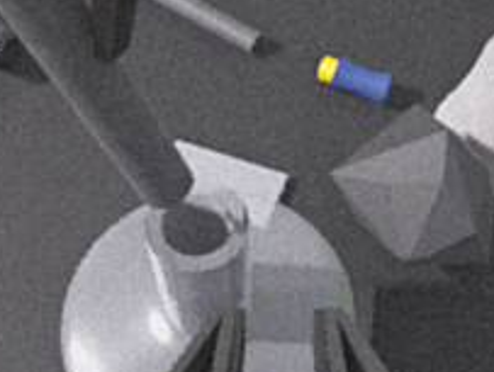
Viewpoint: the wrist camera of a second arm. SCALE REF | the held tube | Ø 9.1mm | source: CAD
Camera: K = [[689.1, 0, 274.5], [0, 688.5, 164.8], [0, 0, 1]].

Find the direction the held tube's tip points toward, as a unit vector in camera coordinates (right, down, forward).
[0.27, 0.59, 0.76]

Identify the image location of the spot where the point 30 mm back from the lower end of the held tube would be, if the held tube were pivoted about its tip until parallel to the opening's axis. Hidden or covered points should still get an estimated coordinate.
[143, 57]

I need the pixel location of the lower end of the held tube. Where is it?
[167, 185]

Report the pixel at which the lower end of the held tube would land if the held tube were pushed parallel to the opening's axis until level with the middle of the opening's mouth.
[173, 212]

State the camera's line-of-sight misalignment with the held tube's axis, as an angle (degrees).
43.4 degrees

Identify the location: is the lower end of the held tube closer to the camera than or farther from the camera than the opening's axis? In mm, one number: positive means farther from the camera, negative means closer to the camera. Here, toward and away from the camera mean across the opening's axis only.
3

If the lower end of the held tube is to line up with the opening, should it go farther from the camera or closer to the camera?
Closer

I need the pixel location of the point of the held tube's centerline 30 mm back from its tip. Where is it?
[77, 54]

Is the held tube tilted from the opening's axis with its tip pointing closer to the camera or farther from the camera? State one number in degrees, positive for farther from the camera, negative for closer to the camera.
-7.1

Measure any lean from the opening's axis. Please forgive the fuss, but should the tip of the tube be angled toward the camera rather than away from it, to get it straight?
No

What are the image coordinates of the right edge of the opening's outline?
[232, 217]

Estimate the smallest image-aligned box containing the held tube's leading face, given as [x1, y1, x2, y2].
[141, 163, 194, 209]

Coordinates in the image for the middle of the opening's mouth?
[197, 223]

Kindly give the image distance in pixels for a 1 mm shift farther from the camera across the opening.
5.1

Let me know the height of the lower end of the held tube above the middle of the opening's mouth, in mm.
8 mm

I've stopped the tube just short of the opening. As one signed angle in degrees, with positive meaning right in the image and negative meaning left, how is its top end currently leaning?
-16.0°

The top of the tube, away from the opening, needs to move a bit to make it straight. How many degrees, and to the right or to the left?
16.0° to the right
